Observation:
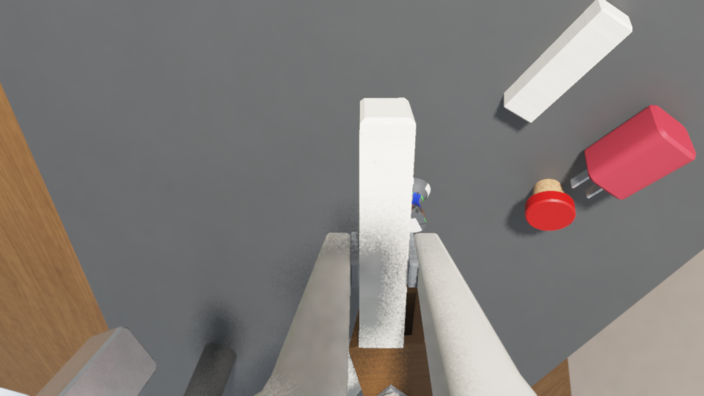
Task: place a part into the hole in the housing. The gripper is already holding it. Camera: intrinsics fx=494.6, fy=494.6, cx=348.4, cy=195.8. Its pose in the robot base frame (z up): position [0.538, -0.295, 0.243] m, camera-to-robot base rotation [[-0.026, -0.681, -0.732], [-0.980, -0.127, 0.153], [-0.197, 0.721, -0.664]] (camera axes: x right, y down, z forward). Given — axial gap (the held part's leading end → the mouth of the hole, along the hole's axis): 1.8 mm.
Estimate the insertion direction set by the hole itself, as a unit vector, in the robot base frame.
[-0.89, -0.30, 0.33]
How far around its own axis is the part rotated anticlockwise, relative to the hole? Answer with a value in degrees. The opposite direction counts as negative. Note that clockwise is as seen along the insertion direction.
+9.6
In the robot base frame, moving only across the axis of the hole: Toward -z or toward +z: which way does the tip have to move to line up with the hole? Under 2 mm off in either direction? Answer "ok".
-z
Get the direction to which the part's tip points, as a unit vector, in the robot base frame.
[-0.94, -0.05, 0.35]
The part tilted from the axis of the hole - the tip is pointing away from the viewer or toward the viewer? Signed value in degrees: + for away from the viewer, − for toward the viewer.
+4.4
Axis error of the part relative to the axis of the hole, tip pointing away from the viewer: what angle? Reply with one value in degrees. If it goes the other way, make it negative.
+4.4
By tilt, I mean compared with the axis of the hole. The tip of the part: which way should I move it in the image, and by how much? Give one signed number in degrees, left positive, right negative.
-14.1°
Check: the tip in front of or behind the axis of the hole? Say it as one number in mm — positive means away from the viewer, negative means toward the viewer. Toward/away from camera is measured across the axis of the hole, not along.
-8.0
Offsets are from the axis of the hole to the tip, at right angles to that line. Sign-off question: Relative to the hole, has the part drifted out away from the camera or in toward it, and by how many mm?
In toward the camera, 8.0 mm
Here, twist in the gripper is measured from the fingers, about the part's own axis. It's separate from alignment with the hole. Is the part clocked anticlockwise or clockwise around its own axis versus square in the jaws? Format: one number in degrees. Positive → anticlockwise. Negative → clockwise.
0.0
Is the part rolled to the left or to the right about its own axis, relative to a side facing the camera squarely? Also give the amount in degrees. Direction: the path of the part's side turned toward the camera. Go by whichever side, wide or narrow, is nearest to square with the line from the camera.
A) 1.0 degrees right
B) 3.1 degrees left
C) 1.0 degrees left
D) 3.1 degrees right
D
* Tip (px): (379, 328)
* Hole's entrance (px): (391, 312)
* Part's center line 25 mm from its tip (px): (381, 257)
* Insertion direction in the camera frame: [0.26, 0.88, 0.39]
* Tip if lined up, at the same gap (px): (389, 308)
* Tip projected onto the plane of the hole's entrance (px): (381, 332)
